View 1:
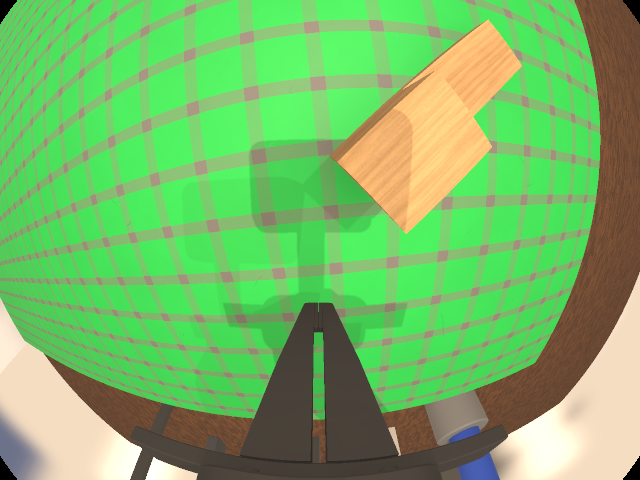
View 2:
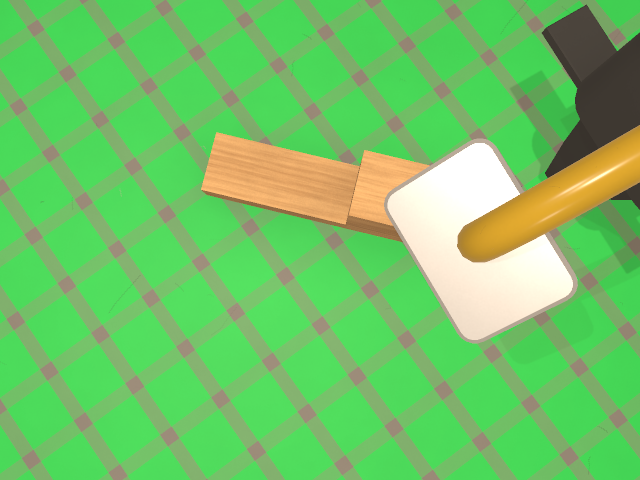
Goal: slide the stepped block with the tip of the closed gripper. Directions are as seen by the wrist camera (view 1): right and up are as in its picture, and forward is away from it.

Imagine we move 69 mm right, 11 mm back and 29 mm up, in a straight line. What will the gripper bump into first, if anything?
Nothing
